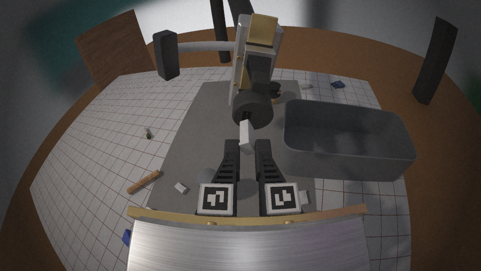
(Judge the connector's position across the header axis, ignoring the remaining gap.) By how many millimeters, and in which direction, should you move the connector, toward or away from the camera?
2.5 mm away from the camera

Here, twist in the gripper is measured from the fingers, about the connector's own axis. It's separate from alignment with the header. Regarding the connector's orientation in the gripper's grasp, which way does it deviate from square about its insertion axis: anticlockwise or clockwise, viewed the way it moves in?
Anticlockwise

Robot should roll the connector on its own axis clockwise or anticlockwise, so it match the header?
clockwise

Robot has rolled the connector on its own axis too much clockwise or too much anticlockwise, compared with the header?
anticlockwise
